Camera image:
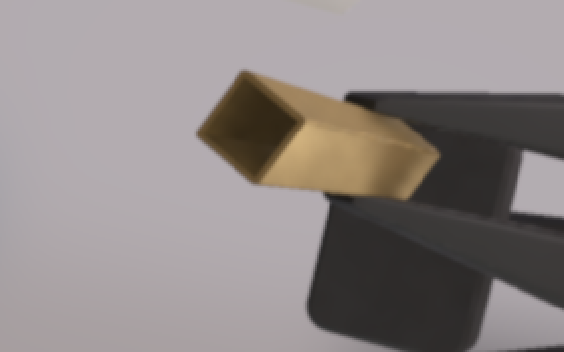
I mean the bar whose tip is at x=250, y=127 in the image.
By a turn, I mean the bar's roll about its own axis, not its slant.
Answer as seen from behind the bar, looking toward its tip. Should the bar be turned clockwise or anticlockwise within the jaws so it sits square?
Clockwise

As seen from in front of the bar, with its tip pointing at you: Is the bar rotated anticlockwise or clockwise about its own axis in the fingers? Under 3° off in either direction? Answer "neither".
Clockwise
